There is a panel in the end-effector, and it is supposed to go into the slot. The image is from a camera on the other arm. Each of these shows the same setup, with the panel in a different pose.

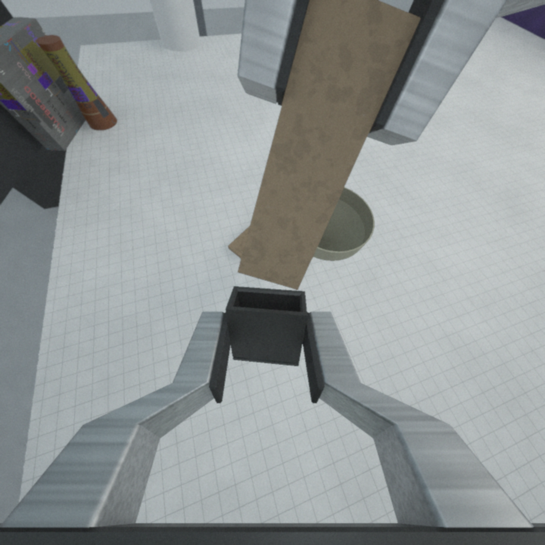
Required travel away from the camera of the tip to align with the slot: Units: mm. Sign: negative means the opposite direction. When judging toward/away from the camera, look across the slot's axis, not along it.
-2.5

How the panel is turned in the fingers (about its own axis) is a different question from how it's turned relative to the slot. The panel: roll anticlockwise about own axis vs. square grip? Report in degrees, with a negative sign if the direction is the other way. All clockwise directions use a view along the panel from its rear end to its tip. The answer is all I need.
0

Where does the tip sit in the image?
[268, 277]

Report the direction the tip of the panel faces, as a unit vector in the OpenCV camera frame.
[-0.29, 0.85, 0.44]

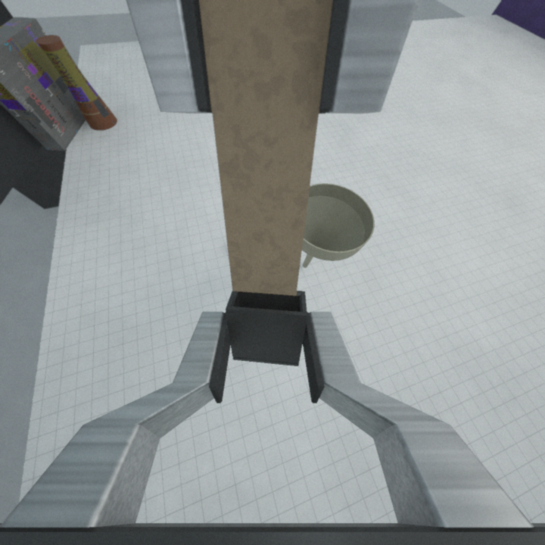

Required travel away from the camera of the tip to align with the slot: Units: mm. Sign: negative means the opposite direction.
-0.1

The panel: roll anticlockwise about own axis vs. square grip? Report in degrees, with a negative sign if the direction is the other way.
5

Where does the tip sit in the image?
[264, 287]

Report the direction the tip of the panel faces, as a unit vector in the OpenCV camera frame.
[-0.01, 0.83, 0.55]

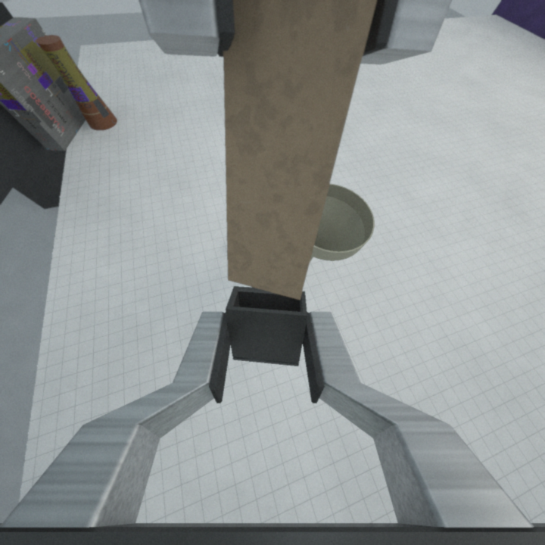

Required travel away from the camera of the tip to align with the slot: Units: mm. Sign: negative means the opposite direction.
6.4

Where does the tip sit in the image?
[265, 284]

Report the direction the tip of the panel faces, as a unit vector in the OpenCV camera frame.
[-0.09, 0.83, 0.55]

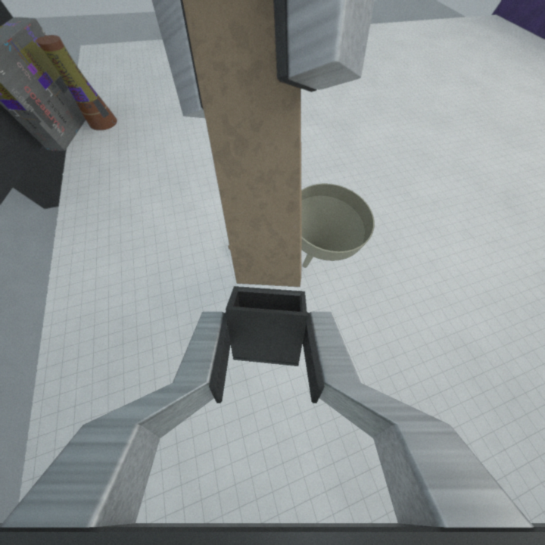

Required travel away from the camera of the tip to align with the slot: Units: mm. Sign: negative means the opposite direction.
-0.2

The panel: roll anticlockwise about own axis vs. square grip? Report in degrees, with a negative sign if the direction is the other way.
26

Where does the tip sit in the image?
[269, 280]

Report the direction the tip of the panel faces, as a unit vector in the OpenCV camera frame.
[0.08, 0.88, 0.47]

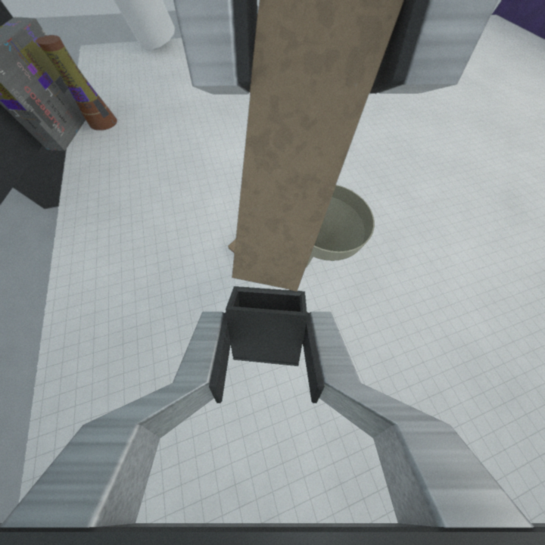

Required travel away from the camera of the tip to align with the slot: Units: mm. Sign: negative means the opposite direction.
0.5

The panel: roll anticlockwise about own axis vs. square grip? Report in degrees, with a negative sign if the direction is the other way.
0

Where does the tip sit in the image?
[265, 279]

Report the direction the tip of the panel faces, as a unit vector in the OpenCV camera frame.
[-0.18, 0.80, 0.57]

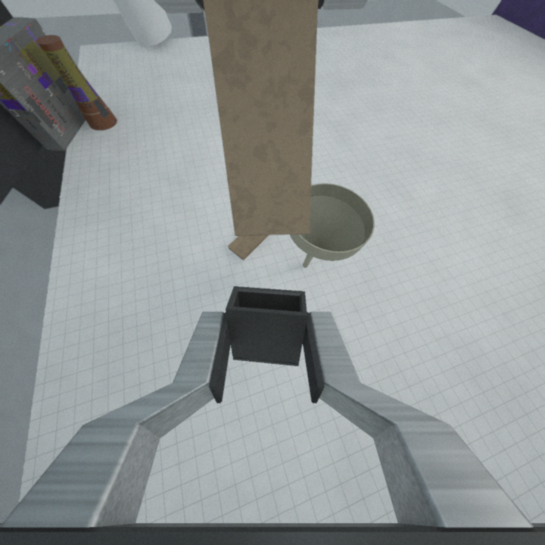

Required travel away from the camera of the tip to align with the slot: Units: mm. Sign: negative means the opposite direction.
-1.7

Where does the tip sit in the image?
[272, 232]

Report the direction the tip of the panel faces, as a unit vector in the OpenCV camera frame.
[0.06, 0.90, 0.43]

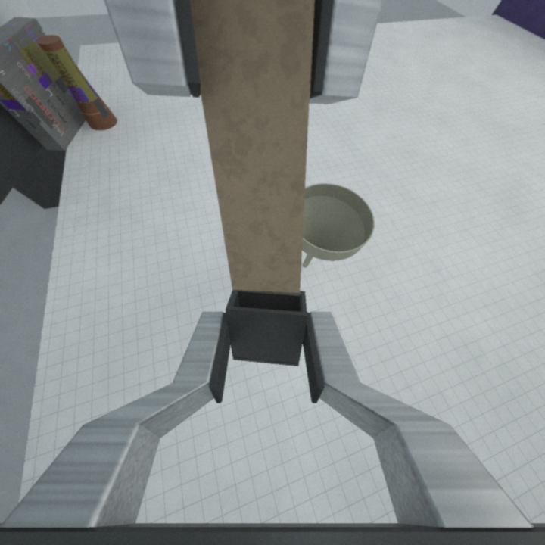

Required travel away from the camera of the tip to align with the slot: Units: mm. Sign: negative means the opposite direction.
2.4

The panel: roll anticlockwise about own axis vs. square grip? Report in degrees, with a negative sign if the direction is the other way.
-23

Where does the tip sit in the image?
[266, 286]

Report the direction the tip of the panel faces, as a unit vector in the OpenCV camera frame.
[0.04, 0.87, 0.49]

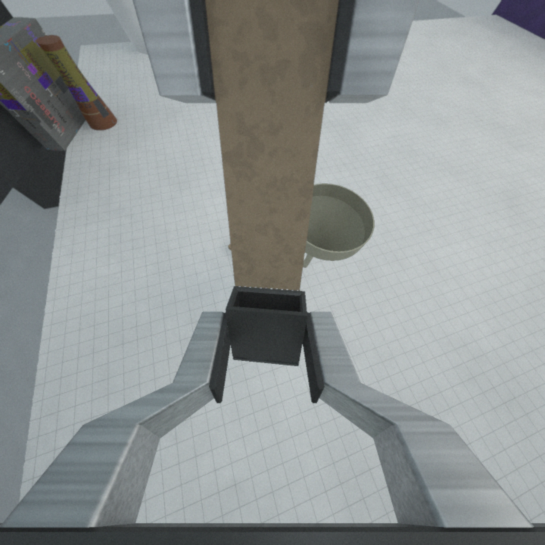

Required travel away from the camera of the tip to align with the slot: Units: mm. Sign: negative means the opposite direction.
0.0

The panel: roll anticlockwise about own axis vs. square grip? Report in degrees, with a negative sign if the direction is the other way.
0

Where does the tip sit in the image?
[267, 282]

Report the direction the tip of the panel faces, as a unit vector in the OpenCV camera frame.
[-0.01, 0.84, 0.55]
